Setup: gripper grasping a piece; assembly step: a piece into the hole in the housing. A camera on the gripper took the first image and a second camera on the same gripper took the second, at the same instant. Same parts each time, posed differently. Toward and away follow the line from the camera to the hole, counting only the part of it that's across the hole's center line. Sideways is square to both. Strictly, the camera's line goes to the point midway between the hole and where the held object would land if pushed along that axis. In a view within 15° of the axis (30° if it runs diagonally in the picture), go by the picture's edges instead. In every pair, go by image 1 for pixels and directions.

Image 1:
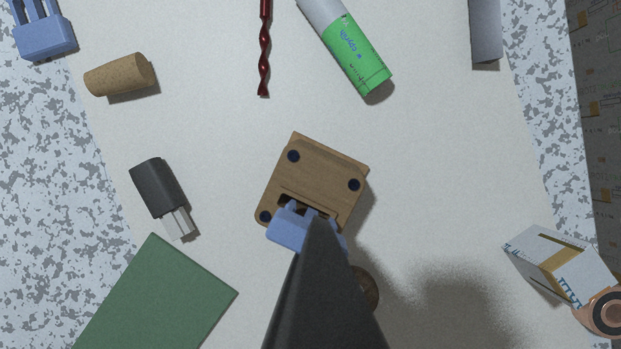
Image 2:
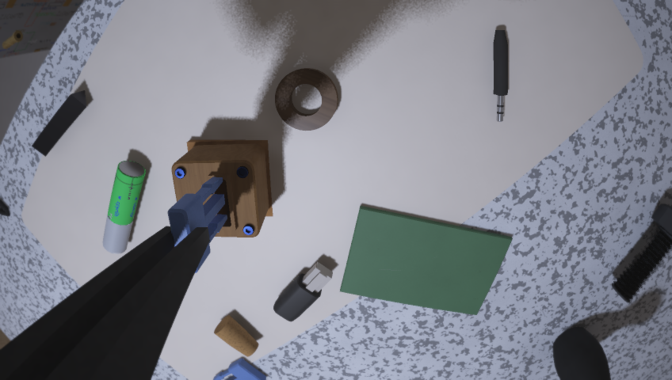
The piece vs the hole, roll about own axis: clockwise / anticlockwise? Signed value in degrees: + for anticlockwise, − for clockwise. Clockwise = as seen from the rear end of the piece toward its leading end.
0

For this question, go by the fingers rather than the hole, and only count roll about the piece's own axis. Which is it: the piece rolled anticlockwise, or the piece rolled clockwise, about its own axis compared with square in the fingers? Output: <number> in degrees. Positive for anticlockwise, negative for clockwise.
0

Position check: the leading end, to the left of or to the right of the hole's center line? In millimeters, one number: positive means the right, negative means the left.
4

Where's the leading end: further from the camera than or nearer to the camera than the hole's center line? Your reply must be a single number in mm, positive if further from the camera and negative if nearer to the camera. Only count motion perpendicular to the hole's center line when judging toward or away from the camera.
0

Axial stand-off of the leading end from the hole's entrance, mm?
2 mm

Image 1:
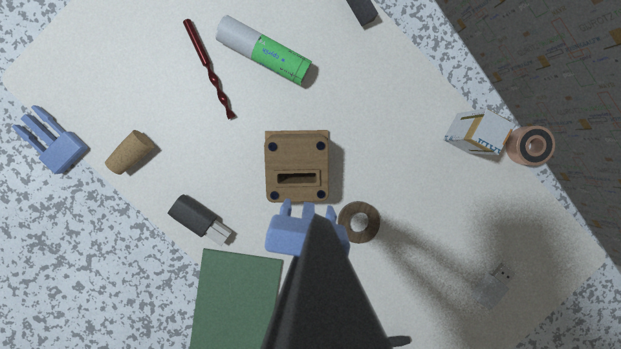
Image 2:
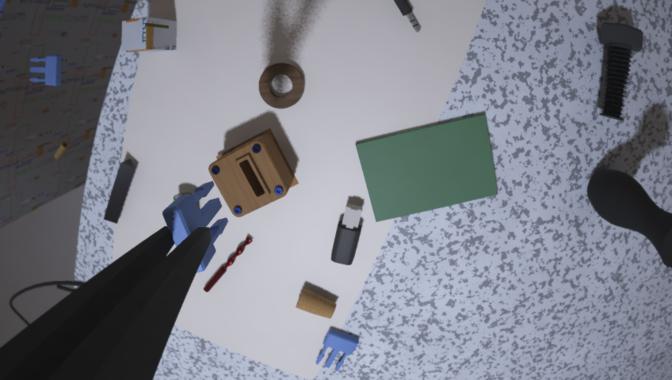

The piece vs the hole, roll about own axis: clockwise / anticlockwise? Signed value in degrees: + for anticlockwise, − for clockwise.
-11

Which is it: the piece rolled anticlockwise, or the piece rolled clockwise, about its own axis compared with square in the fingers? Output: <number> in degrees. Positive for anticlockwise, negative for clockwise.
15

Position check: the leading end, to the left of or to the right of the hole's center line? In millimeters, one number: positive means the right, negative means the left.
5

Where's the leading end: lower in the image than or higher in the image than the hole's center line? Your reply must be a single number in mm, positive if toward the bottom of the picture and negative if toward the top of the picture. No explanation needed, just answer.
0

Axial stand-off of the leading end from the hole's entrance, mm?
65 mm

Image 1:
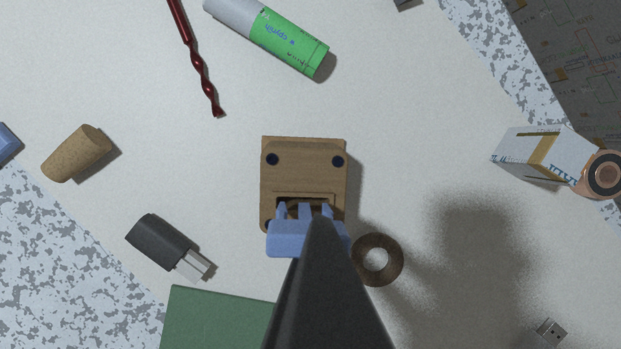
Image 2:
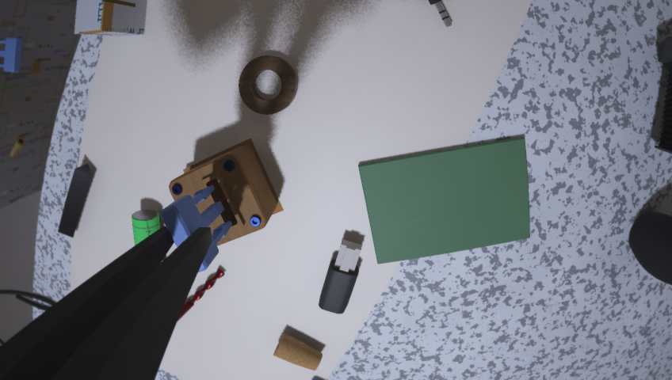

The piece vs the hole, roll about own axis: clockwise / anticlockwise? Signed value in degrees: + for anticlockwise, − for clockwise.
0

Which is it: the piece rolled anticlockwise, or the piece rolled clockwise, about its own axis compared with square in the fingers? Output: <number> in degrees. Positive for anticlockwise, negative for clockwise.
22

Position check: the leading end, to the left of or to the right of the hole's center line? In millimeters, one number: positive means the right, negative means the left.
0

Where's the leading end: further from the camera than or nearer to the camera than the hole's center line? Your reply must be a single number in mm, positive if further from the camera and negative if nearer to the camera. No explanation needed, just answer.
0

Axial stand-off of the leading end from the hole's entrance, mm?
6 mm

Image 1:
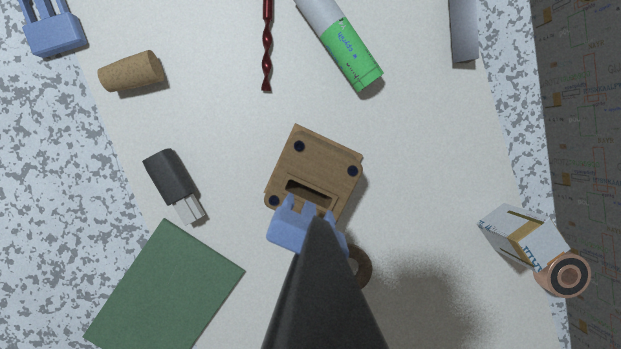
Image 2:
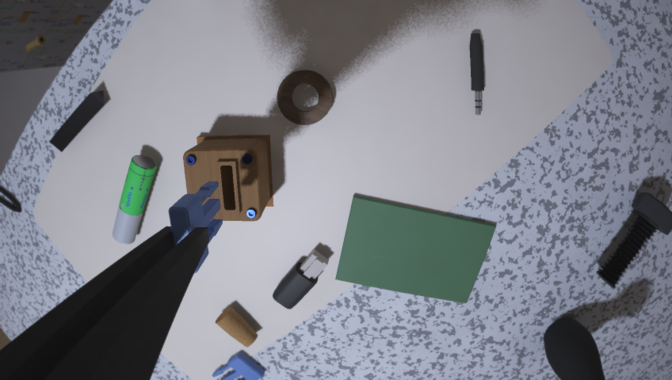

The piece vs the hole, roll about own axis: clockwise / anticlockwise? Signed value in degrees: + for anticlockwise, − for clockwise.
0

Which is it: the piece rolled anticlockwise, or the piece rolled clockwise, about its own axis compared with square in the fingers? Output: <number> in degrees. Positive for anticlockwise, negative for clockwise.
0

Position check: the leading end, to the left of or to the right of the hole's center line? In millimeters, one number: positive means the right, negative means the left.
0

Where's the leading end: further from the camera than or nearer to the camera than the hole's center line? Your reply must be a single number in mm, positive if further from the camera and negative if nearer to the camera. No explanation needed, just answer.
0

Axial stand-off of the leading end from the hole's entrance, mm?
23 mm

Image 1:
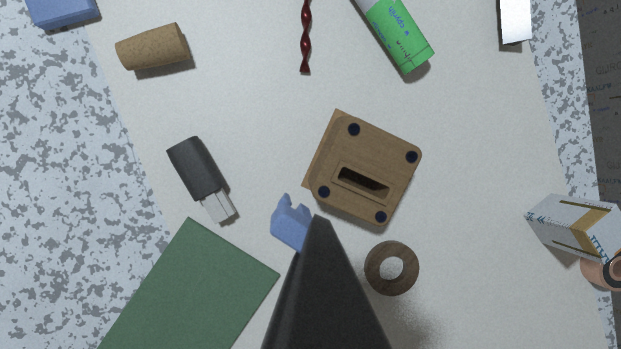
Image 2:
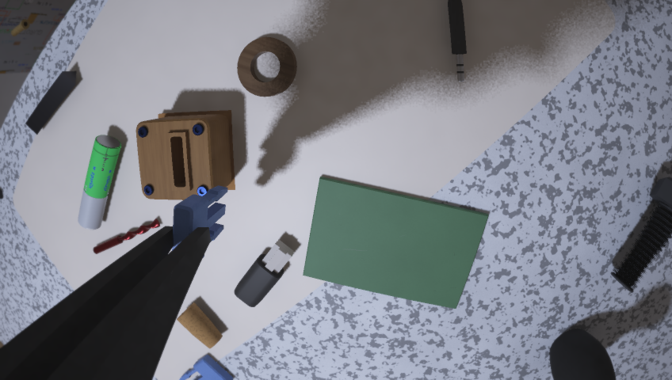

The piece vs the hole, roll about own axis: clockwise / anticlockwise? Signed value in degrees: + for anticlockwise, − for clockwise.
-11

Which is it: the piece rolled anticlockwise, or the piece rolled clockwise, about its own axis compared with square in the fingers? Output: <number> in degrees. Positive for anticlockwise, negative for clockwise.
-11

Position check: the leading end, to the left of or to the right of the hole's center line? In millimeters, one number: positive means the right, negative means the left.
-31

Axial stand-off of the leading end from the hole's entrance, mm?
3 mm
